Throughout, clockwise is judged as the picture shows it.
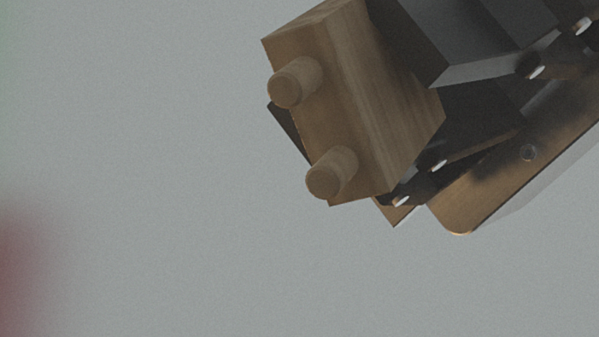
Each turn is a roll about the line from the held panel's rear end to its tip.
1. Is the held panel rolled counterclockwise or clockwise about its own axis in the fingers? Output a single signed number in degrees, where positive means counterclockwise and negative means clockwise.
-28

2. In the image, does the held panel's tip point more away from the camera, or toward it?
toward

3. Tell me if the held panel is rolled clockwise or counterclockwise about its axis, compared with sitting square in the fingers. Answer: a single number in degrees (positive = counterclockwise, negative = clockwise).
-28
